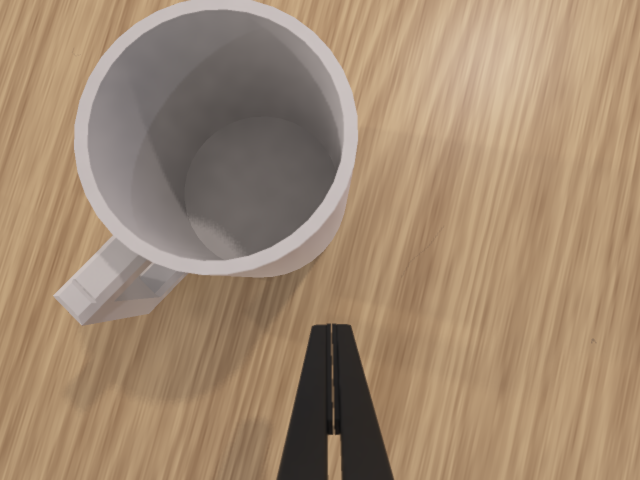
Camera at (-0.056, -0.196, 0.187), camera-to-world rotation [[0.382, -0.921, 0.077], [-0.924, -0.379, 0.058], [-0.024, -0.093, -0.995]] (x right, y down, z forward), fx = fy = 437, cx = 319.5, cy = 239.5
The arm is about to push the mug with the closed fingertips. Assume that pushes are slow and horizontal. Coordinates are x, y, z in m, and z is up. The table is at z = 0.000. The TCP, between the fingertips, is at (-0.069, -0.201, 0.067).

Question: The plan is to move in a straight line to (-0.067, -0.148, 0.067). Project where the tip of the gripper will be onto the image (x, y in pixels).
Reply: (158, 249)

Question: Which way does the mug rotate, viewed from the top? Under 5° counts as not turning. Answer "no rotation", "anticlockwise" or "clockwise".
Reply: clockwise
